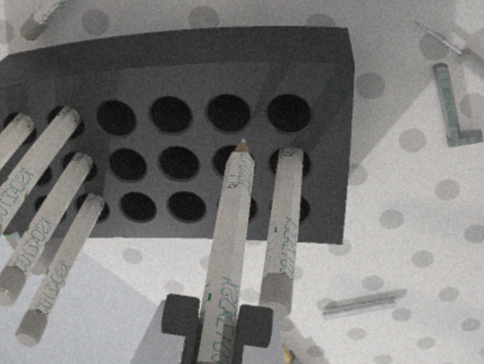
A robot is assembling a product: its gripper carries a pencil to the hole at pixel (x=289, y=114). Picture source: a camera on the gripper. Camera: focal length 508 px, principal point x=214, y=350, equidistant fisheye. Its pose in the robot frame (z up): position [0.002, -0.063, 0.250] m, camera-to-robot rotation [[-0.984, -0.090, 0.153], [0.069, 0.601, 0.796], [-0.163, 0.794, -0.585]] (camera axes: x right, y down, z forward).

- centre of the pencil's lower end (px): x=243, y=139
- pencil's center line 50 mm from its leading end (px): x=231, y=223
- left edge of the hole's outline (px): x=267, y=110
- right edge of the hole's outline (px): x=310, y=119
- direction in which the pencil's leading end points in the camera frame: [0.12, -0.81, 0.57]
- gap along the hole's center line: 4.5 mm
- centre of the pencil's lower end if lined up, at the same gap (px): x=288, y=120
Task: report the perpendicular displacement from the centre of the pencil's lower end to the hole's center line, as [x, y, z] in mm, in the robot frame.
[-16.7, -9.5, 0.0]
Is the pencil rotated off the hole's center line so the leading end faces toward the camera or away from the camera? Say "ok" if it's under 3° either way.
ok
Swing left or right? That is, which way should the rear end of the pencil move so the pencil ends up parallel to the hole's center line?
left
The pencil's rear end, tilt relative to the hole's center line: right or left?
right
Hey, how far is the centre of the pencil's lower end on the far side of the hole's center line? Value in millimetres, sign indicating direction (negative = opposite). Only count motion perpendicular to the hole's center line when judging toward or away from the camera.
+12.1
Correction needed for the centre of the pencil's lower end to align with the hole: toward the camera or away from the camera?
toward
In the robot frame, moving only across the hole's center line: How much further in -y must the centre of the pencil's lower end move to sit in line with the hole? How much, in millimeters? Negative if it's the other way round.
+9.5
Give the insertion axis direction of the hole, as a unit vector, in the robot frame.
[0.00, 0.00, -1.00]
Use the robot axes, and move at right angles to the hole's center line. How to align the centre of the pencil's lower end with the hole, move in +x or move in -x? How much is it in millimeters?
-x, 16.7 mm
